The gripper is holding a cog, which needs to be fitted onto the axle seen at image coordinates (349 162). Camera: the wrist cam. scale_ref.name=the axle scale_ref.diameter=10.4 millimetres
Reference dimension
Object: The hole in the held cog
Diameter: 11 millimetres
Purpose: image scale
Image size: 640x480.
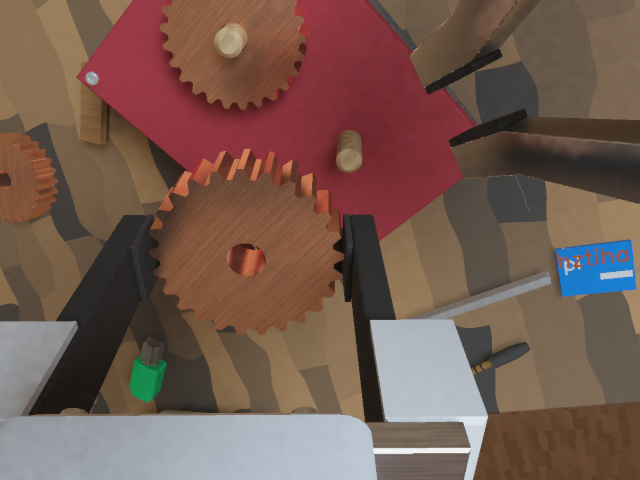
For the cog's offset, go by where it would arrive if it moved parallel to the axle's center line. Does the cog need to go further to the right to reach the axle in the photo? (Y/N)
Y
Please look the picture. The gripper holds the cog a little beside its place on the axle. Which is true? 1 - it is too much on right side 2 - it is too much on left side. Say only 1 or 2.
2
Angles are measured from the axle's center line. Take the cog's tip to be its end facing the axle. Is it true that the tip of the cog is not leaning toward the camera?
Yes
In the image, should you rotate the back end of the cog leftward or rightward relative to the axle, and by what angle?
Leftward, 2°
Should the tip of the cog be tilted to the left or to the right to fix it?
The tip should be tilted to the right.
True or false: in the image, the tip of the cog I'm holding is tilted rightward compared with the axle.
False
